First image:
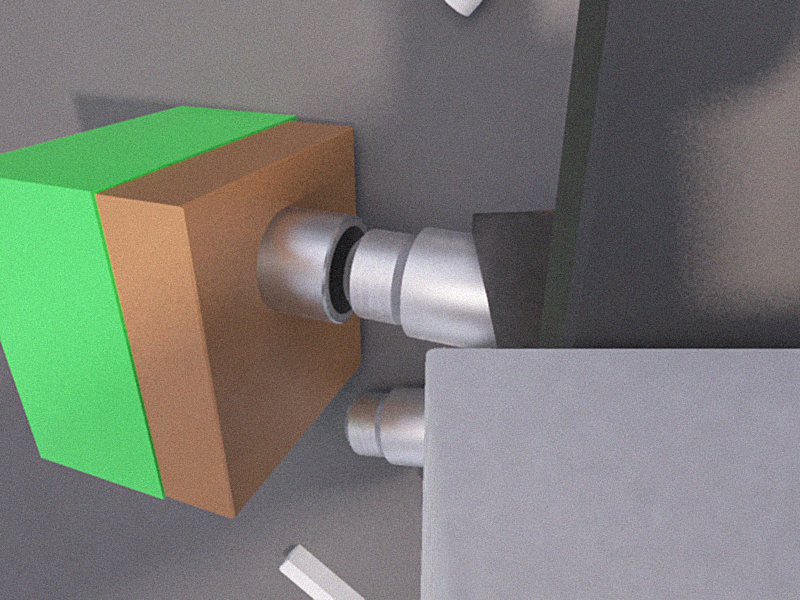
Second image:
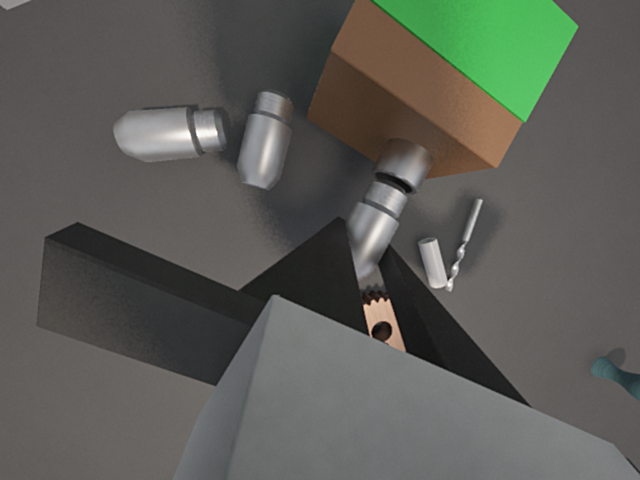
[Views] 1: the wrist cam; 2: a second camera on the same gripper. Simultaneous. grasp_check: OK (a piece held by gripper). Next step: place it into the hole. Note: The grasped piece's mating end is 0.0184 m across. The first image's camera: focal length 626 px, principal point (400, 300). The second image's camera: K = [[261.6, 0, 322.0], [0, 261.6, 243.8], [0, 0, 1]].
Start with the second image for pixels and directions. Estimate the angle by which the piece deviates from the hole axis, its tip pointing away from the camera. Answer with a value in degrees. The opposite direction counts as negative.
0
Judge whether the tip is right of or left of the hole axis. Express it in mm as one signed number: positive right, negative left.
0
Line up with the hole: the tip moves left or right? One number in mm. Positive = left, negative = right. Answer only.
0
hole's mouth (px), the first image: (349, 270)
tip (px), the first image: (357, 271)
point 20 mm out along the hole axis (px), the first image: (440, 285)
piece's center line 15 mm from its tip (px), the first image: (425, 283)
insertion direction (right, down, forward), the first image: [-0.93, -0.17, 0.33]
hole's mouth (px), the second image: (393, 182)
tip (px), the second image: (391, 186)
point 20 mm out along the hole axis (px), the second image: (372, 221)
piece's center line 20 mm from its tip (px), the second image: (370, 225)
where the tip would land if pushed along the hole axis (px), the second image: (393, 182)
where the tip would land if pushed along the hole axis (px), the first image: (349, 270)
